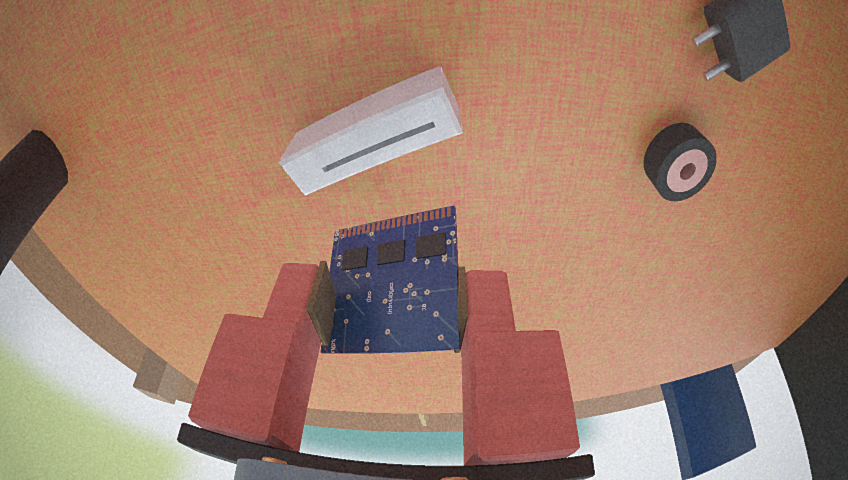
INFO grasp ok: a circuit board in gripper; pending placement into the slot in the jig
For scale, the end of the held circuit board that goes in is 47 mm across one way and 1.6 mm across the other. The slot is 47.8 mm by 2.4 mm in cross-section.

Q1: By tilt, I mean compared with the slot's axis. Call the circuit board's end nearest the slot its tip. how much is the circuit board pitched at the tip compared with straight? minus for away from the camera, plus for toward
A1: +16°
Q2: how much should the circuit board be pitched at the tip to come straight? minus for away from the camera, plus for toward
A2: -16°
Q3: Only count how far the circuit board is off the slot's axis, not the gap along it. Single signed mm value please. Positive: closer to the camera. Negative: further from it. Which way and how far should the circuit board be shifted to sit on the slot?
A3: 14.4
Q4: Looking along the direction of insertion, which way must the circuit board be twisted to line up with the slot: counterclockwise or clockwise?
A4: counterclockwise
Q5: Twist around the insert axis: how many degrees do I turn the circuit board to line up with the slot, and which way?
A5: 2°, counterclockwise
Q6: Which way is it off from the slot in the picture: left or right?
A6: Right
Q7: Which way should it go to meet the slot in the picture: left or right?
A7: Left
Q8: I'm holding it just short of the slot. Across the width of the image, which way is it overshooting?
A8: To the right.
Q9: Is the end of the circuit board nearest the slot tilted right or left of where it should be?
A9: left
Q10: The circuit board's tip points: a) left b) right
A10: a
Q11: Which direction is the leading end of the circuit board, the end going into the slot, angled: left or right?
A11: left
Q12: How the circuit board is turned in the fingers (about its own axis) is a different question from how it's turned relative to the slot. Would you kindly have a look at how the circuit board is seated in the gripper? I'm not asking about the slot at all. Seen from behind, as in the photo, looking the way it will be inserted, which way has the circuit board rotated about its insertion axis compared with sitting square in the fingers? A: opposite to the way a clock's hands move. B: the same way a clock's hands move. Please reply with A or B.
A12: A
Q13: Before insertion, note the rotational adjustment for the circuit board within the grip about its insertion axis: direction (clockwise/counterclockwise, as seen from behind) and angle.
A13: Clockwise, 22°
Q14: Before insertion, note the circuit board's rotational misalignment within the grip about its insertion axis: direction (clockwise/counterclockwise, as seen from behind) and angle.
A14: Counterclockwise, 22°
